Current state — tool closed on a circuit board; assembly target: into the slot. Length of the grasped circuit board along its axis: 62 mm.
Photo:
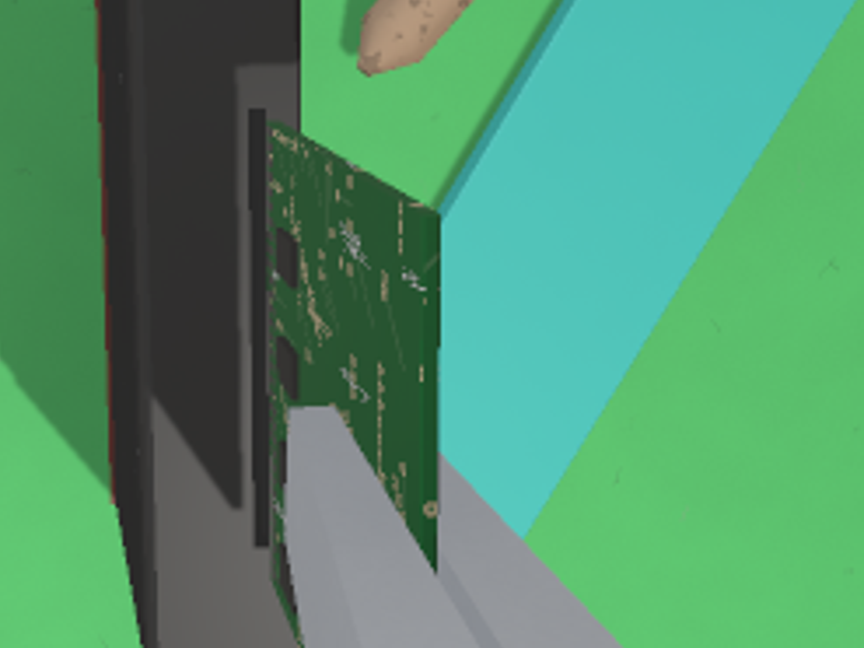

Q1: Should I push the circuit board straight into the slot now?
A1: Yes. It's lined up and straight, so push it straight in.
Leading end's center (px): [274, 356]
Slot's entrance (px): [259, 334]
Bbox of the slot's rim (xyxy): [247, 110, 270, 545]
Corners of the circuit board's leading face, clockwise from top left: [266, 129], [278, 129], [282, 572], [271, 572]
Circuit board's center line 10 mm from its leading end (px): [291, 382]
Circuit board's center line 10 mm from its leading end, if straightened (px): [291, 382]
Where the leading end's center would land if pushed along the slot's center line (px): [259, 334]
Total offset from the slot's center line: 0.0 mm
